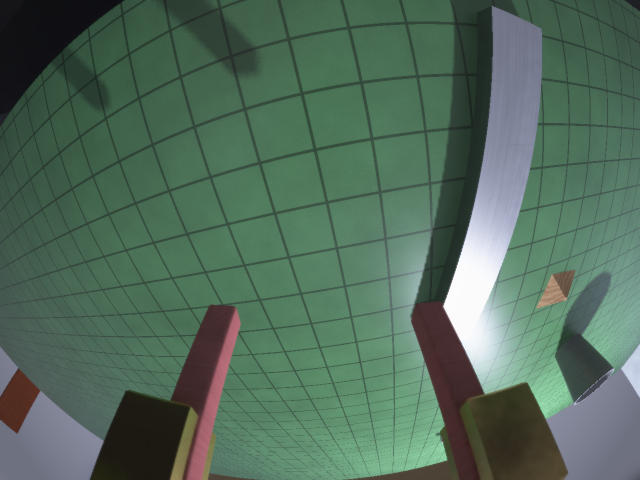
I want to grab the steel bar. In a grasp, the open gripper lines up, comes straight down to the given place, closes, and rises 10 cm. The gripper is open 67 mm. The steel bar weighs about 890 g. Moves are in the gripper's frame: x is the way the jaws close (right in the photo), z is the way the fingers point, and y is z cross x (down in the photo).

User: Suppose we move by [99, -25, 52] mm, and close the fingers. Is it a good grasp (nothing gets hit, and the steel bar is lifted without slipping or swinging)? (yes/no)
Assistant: yes
